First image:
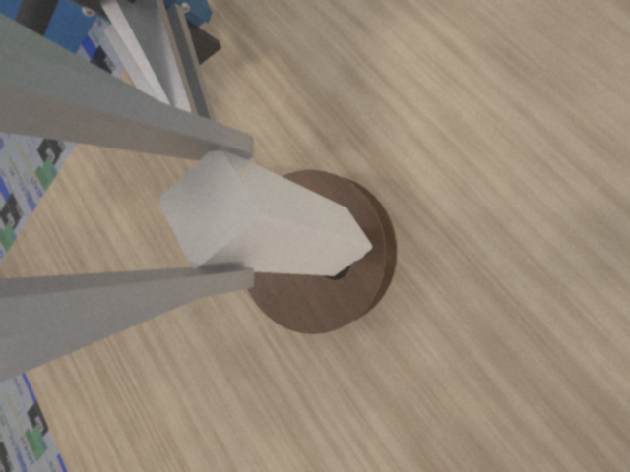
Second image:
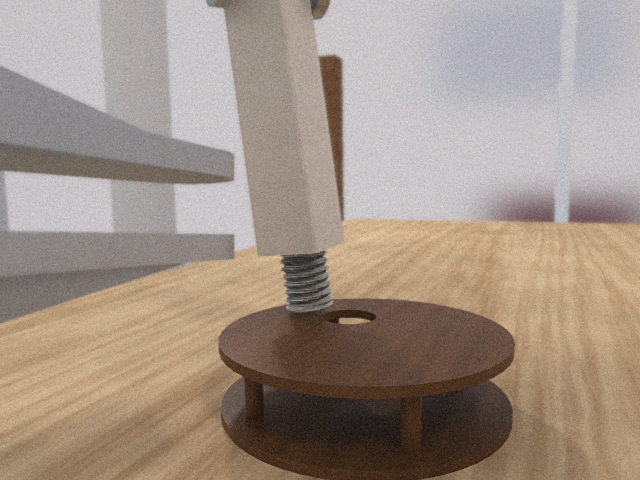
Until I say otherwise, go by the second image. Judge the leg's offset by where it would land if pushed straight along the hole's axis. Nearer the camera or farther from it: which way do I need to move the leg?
Nearer the camera.

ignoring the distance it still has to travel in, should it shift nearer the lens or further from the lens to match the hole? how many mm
nearer the lens, 5.1 mm

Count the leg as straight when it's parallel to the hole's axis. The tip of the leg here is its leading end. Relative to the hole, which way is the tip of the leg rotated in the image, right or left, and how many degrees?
Right, 7 degrees

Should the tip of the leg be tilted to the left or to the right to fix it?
The tip should be tilted to the left.

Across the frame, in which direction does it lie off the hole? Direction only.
left

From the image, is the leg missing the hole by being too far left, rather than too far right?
Yes
